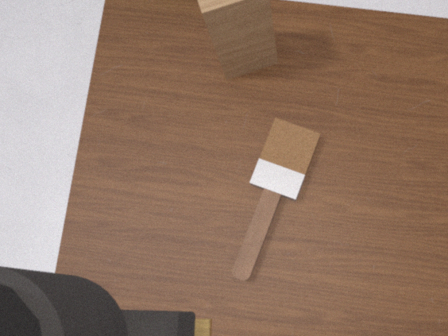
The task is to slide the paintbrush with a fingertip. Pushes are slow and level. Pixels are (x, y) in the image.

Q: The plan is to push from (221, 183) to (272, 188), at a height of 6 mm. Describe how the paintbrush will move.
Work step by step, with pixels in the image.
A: In the image, it goes mostly right.
The center of mass is at (274, 187).
The push's line passes through the center of mass.
Pushing right, through the center of mass, slides it with almost no turn.
Answer: It slides along with almost no turn.
